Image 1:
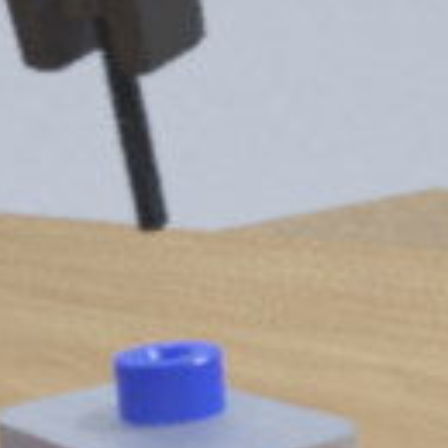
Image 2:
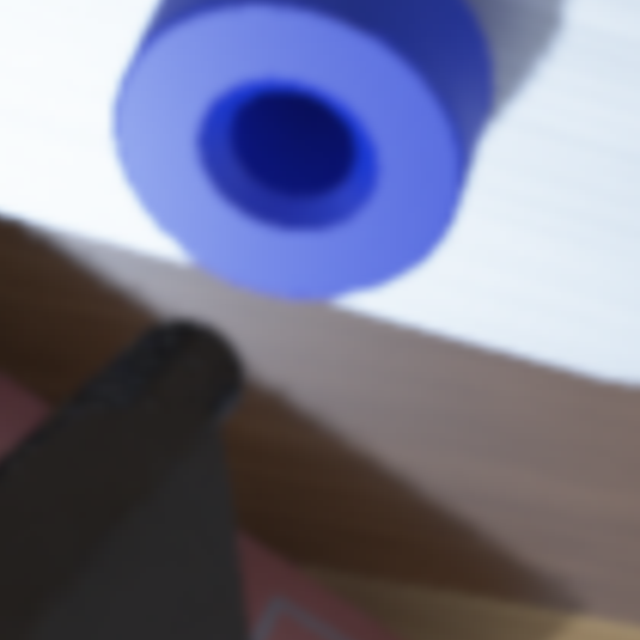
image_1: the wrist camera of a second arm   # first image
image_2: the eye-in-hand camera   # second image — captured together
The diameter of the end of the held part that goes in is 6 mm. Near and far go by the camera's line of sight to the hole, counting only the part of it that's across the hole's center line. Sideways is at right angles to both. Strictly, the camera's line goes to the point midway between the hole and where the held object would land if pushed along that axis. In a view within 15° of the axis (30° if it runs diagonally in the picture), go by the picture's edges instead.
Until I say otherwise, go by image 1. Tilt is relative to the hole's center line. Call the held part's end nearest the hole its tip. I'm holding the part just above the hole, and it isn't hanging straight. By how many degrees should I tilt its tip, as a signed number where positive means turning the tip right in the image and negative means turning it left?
-6.0°
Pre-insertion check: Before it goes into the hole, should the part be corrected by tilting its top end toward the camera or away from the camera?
Its top end should be tilted 14.3° away from the camera.
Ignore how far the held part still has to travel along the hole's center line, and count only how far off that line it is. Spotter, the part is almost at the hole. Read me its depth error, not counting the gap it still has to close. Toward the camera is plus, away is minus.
+1 mm
